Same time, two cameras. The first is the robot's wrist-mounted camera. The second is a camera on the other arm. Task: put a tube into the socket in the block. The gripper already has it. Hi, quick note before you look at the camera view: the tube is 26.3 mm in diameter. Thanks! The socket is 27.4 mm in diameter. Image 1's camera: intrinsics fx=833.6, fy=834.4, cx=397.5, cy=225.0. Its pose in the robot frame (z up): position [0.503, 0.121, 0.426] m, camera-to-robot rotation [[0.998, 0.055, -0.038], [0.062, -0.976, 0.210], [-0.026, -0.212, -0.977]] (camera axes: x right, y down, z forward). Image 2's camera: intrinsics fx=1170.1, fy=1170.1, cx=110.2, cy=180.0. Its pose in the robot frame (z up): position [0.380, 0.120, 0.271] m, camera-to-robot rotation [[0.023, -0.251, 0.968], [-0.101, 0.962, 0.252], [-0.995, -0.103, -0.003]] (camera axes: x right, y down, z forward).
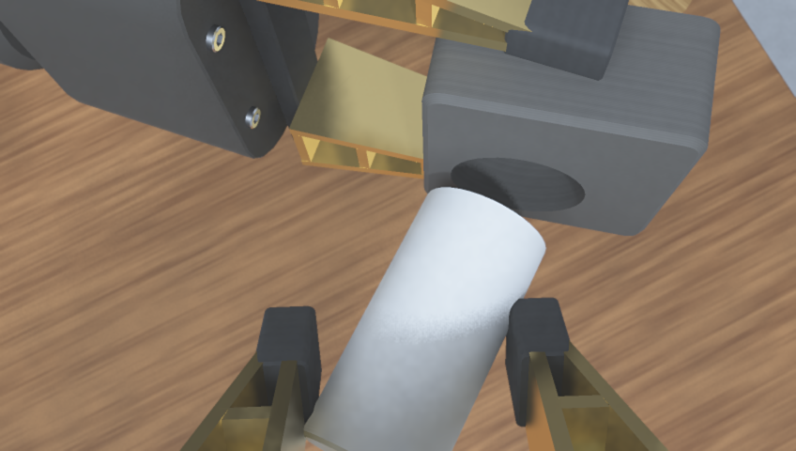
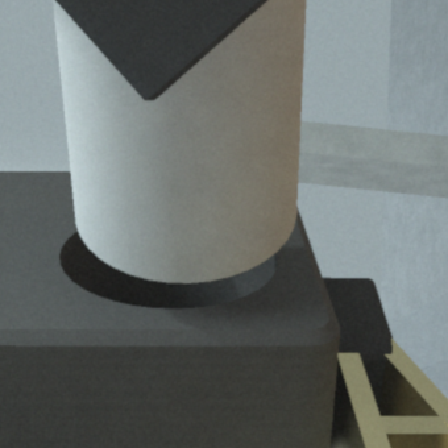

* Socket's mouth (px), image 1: [516, 186]
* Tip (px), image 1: [485, 224]
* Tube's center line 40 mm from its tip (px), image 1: [395, 403]
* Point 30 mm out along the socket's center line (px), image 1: [490, 329]
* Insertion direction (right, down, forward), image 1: [0.21, -0.93, 0.30]
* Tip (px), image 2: [185, 207]
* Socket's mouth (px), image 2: [167, 255]
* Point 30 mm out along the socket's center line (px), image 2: [172, 23]
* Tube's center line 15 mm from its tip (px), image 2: [182, 103]
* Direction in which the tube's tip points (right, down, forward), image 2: [0.06, 0.79, 0.61]
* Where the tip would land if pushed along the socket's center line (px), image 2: [183, 273]
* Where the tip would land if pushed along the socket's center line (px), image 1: [492, 184]
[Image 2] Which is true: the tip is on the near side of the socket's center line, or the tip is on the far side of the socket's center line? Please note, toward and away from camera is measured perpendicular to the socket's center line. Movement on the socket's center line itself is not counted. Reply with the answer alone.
Near side
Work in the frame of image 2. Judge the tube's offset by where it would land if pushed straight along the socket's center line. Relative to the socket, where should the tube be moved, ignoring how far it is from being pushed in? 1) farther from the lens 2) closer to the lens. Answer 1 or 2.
1
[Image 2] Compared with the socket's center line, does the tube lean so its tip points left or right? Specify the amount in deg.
Right, 3°
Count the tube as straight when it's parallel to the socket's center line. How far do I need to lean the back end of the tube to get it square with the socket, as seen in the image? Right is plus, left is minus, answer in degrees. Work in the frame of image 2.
3°
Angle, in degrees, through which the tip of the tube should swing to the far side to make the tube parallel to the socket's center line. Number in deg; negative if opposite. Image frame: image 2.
-15
